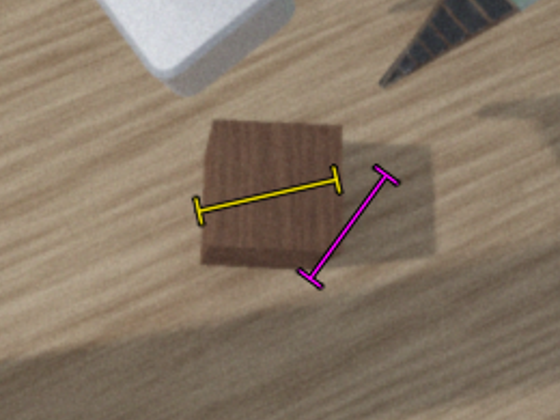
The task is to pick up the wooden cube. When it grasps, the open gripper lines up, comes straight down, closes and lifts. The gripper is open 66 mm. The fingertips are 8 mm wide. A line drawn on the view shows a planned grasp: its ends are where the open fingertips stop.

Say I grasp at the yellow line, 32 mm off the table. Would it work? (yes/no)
yes
